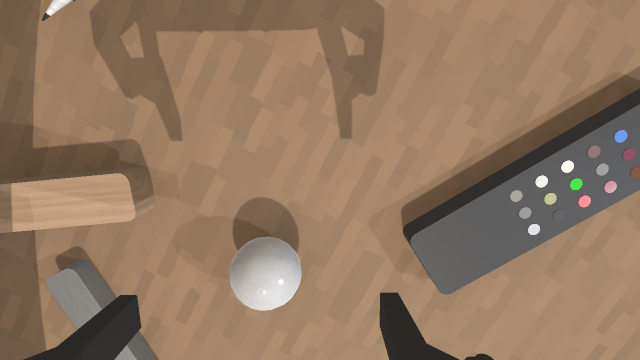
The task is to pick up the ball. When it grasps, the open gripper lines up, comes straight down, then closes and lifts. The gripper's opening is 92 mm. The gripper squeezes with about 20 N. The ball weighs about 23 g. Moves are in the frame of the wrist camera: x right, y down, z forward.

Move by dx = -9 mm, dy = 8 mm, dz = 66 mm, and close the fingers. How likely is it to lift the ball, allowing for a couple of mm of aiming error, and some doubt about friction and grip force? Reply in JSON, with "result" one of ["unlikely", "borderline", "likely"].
{"result": "likely"}

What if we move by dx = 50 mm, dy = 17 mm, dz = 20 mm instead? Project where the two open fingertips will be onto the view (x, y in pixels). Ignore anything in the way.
[277, 332] and [485, 330]

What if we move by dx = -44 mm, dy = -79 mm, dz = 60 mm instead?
[120, 129] and [283, 127]
